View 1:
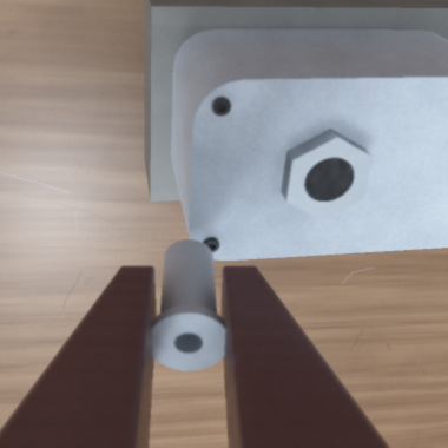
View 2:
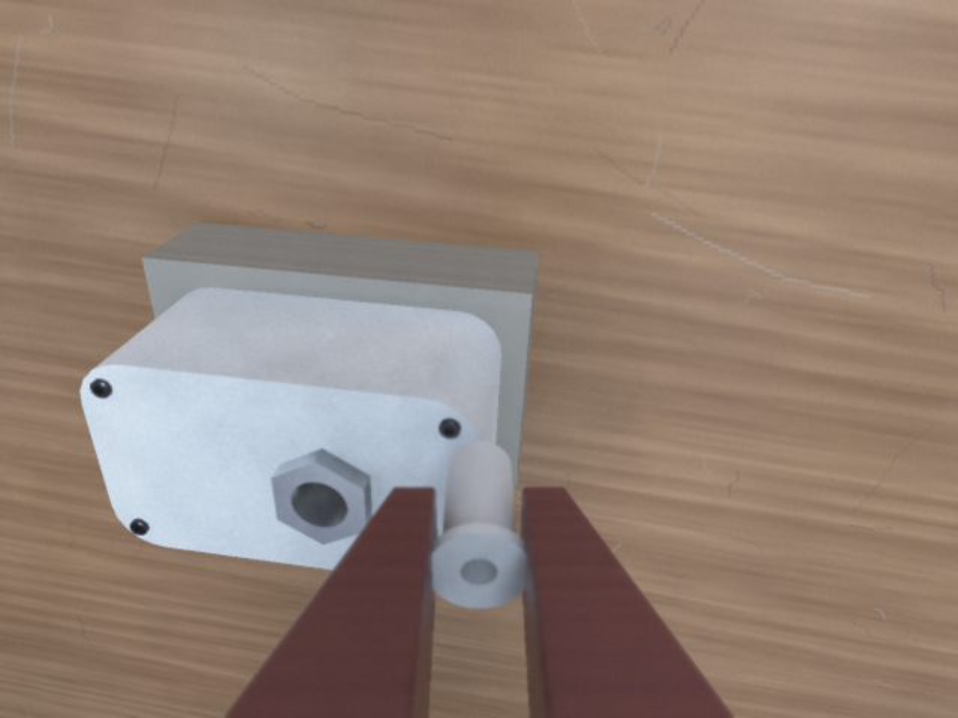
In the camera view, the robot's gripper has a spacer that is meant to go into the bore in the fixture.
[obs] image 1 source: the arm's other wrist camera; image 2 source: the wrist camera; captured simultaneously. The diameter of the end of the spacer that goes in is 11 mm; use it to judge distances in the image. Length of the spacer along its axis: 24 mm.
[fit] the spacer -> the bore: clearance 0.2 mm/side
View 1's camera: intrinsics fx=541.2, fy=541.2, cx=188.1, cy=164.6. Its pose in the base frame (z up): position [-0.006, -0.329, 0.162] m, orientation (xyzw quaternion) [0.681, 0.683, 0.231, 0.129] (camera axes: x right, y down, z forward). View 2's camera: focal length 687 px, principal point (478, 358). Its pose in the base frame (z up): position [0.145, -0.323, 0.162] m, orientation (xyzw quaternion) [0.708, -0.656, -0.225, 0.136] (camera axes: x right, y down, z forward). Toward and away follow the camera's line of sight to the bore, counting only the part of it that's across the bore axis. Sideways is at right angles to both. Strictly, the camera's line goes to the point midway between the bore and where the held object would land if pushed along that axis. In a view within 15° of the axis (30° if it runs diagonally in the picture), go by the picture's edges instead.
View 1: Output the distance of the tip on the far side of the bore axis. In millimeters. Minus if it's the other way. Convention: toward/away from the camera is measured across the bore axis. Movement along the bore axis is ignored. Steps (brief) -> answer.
View 1: tip at (188, 259), bore at (329, 180)
View 2: tip at (479, 466), bore at (319, 505)
Let g be the gap along the axis, d the offset away from view 1's camera, and s the offset to the right in view 1
s ≈ -35.1 mm
In view 1 it looks -2.4 mm out along the axis: 0.62 g + 0.76 d + 0.18 s = -2.4
In view 2 it looks -16.8 mm out along the axis: 0.72 g - 0.45 d + 0.52 s = -16.8
Solving: g = 3.5 mm, d = 2.3 mm
Final answer: 2.3

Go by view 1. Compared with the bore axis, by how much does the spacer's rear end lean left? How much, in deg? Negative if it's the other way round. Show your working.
Tip at (188, 259)
20 mm back along its center line: (188, 328)
If it were straight, that would be at (203, 327)
The difference has a component of 13.5 px left
At about 5.27 px/mm, that's 13.5 / 5.27 = 2.6 mm
Its rear end leans asin(2.6 / 20) = 7° that way, so its tip points right
Final answer: 7

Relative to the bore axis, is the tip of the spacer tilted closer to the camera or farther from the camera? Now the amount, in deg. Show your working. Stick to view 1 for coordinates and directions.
Tip at (188, 259)
20 mm back along its center line: (188, 328)
If it were straight, that would be at (203, 327)
The difference has a component of 4.3 px closer to the camera
At about 3.88 px/mm, that's 4.3 / 3.88 = 1.1 mm
Its rear end leans asin(1.1 / 20) = 3° that way, so its tip points farther from the camera
Final answer: 3° farther
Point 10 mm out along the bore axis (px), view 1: (347, 205)
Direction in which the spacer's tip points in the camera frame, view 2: [0.00, -0.49, 0.87]
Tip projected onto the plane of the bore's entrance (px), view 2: (481, 454)
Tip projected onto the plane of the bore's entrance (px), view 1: (186, 249)
